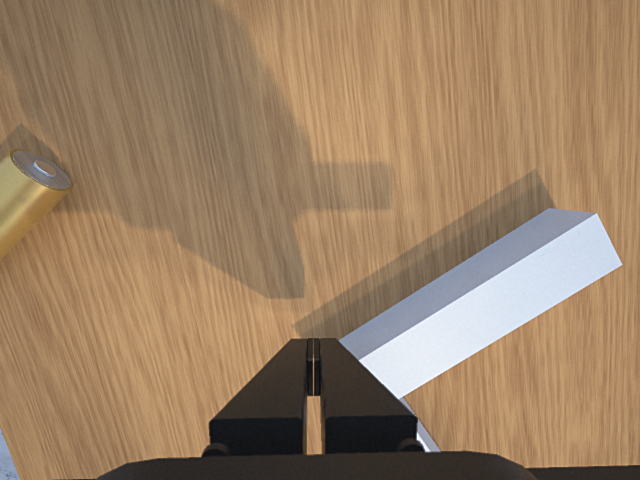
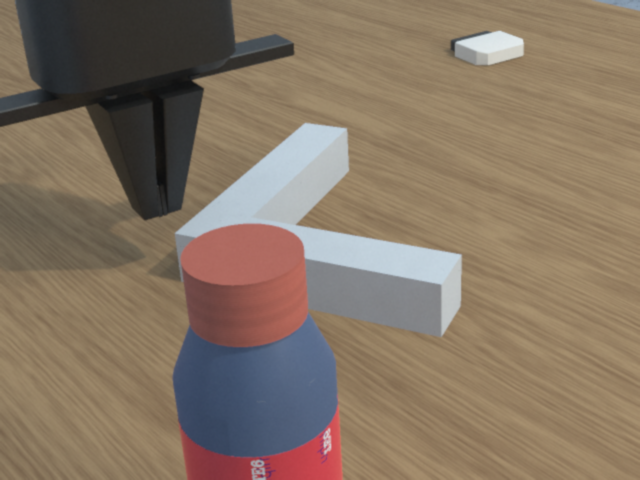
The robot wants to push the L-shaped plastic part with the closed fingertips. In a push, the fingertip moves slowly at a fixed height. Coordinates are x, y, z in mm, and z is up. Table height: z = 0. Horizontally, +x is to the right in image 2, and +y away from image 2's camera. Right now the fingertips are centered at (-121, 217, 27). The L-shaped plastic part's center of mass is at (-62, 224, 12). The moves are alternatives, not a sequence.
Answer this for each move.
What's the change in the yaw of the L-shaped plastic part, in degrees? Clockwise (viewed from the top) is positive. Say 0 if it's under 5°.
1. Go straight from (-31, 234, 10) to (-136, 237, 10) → -30
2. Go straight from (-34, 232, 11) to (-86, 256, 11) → -15
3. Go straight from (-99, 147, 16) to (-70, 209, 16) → 0
